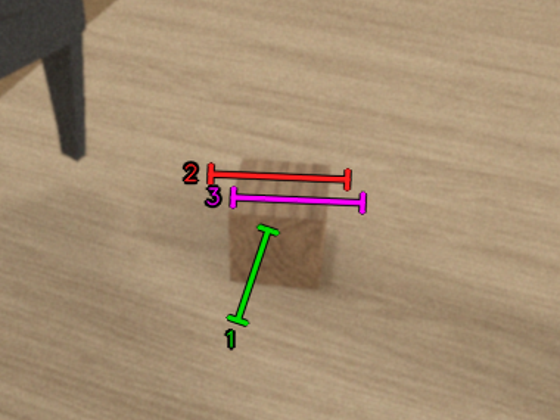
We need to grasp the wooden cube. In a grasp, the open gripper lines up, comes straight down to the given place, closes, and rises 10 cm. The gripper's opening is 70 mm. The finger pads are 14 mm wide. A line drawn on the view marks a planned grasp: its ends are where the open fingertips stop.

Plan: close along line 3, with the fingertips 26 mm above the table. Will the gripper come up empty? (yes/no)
no
